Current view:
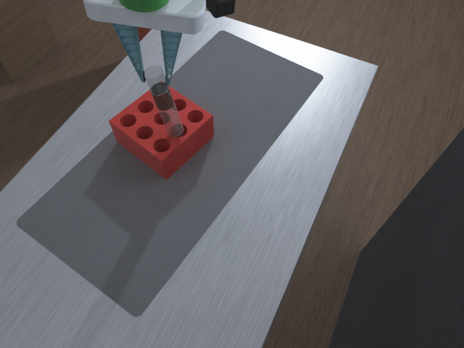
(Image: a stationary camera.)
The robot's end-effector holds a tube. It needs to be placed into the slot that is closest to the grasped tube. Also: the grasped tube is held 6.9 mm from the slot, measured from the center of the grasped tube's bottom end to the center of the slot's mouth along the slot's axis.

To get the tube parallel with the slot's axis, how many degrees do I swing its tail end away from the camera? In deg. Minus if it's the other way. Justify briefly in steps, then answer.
If it were straight, the tube would be seen about 39° from end-on
It's seen about 44° from end-on
Its tail end leans 44 - 39 = 5° away from the camera, so its lower end points toward the camera
Answer: -5

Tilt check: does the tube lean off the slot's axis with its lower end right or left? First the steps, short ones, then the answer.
Lower end at [175, 131]
50 mm back along its center line: [168, 111]
If it were straight, that would be at [172, 112]
The difference has a component of 4.0 px left
At about 0.62 px/mm, that's 4.0 / 0.62 = 6.5 mm
Its tail end leans asin(6.5 / 50) = 7° that way, so its lower end points right
Answer: Right

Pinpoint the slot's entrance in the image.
[179, 130]

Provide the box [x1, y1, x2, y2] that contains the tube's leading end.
[168, 126, 183, 137]

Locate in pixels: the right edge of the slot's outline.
[187, 129]

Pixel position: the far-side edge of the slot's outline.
[177, 123]

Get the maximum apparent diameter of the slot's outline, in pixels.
17

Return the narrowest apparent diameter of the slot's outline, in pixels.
13

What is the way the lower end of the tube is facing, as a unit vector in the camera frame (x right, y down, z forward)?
[0.13, 0.57, 0.81]

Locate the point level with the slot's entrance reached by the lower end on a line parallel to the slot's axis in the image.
[176, 133]
